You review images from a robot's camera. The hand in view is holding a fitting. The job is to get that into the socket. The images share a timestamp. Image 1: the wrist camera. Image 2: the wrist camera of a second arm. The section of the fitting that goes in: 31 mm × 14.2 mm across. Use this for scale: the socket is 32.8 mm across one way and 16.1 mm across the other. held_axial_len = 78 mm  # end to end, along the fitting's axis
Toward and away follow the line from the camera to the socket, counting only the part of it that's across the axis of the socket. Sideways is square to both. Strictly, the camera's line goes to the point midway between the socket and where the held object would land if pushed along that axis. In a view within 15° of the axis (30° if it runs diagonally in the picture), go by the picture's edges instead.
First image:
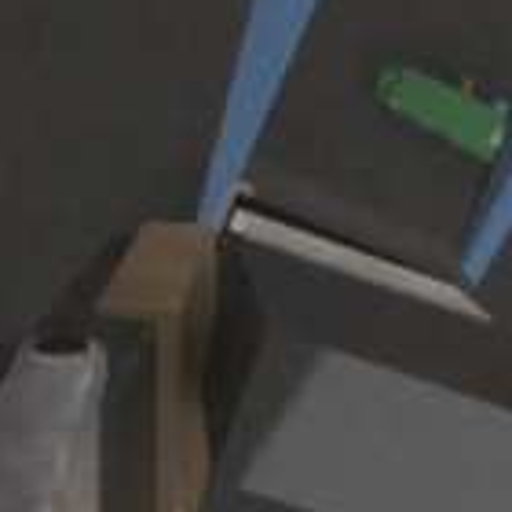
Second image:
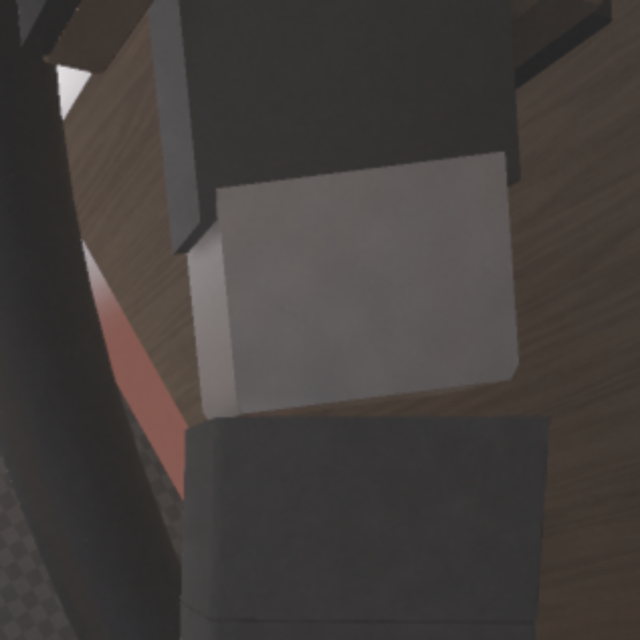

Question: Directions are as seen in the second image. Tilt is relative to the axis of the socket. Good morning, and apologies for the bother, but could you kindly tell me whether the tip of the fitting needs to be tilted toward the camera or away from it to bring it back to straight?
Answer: Toward

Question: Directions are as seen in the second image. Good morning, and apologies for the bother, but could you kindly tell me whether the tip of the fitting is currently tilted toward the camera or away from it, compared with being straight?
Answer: Away

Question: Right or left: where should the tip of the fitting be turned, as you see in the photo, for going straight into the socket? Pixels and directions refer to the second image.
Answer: left

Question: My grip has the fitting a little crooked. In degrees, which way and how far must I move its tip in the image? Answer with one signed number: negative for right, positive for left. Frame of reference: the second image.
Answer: 6.7°

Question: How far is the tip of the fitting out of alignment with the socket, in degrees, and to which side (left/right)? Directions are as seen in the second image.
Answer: 6.7 degrees, right
